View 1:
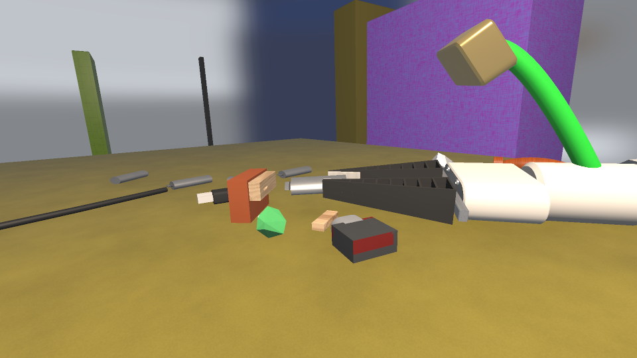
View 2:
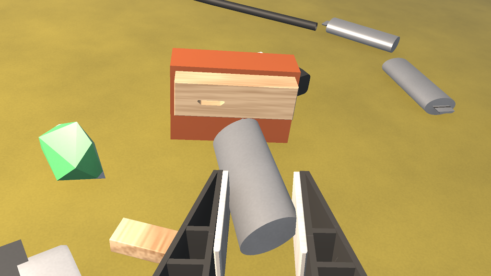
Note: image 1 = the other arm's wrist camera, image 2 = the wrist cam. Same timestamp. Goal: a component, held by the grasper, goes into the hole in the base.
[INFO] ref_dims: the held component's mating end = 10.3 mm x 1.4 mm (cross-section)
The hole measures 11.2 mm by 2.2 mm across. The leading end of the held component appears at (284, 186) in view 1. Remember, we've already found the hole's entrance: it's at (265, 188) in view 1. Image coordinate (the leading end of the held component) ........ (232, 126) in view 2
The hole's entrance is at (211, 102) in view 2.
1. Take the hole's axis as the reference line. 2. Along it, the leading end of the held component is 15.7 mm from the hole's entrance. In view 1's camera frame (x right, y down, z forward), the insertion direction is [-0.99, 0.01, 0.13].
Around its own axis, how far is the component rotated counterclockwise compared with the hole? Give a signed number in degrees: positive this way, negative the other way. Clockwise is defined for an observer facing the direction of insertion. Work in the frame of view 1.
35
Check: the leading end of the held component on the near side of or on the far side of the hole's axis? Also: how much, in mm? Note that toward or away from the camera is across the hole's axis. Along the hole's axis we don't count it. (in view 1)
far side, 8.0 mm
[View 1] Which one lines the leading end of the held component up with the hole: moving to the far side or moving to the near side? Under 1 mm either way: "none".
near side
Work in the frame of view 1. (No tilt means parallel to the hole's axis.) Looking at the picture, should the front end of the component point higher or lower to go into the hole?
higher
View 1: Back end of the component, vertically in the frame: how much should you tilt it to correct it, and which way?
3°, down
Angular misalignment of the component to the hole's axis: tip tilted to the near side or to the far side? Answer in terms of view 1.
near side
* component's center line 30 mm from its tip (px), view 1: (317, 184)
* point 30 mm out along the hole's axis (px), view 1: (298, 188)
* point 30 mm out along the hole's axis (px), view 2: (212, 146)
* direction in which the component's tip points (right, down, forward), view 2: [-0.21, -0.57, 0.79]
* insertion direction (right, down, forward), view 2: [-0.08, -0.58, 0.81]
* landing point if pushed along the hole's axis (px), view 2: (230, 104)
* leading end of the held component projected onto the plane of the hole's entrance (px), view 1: (268, 186)
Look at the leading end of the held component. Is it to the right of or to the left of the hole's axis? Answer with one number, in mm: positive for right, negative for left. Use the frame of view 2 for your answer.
8.1
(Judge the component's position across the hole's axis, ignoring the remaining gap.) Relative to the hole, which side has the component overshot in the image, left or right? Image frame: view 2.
Right
